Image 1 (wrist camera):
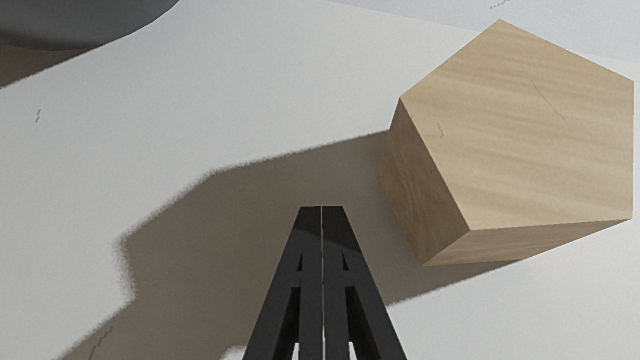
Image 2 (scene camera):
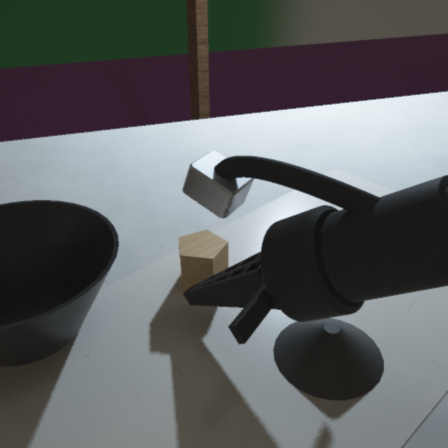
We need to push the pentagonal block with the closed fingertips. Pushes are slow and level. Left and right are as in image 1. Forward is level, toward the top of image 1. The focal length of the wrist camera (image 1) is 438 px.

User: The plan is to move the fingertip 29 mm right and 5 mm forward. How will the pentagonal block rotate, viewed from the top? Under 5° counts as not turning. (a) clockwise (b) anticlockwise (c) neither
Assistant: b
